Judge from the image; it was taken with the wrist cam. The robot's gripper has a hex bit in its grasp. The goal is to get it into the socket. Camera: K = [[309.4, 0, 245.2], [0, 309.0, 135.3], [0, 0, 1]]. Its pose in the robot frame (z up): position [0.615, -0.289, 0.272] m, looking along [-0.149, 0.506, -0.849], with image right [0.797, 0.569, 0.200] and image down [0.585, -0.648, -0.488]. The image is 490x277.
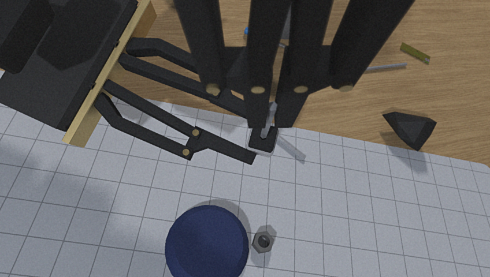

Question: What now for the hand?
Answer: It's lined up and straight, so push it straight in.
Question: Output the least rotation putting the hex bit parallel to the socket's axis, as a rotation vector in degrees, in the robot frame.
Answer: [0, 0, 0]
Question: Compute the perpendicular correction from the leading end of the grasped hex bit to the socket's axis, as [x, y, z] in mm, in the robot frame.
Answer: [0.0, 0.0, 0.0]
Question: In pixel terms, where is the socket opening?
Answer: [263, 136]
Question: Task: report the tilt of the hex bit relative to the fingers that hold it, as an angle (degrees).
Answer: 10°
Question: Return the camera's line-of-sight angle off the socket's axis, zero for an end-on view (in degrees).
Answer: 10°
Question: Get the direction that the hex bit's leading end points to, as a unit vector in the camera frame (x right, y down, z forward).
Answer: [0.01, 0.17, 0.99]
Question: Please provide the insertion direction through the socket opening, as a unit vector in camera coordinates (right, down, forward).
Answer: [0.01, 0.17, 0.99]
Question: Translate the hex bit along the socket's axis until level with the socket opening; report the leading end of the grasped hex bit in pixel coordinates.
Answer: [263, 136]
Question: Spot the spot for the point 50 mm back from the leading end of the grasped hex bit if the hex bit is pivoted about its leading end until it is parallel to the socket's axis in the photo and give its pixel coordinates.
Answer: [268, 118]
